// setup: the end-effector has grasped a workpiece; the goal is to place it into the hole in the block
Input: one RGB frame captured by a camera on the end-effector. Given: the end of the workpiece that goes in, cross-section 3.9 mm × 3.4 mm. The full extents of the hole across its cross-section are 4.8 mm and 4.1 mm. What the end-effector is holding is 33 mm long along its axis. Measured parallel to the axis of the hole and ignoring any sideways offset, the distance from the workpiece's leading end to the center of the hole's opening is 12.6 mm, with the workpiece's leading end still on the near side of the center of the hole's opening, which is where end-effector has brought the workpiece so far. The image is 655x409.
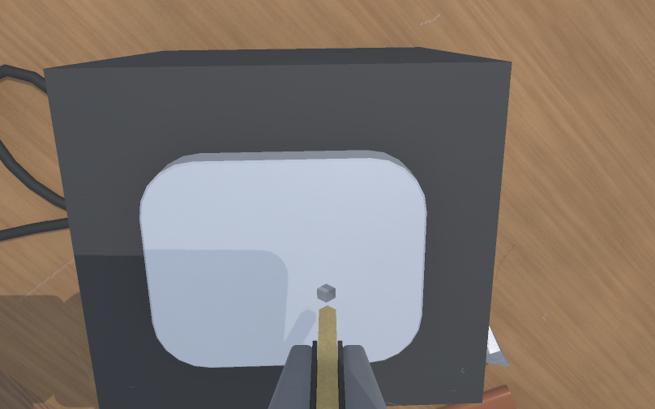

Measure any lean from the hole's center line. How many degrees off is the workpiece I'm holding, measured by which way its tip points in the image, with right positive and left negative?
2°
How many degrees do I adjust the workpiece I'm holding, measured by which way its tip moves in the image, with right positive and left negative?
-2°
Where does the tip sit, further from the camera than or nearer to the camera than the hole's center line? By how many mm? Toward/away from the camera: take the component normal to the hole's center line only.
nearer, 2.1 mm
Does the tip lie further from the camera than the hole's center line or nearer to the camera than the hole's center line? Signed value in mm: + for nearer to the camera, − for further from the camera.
2.1
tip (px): (327, 313)
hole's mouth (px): (326, 293)
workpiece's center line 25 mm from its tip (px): (327, 398)
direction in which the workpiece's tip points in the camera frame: [0.00, -0.33, 0.95]
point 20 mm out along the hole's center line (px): (329, 342)
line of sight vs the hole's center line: 28°
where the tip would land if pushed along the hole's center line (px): (325, 284)
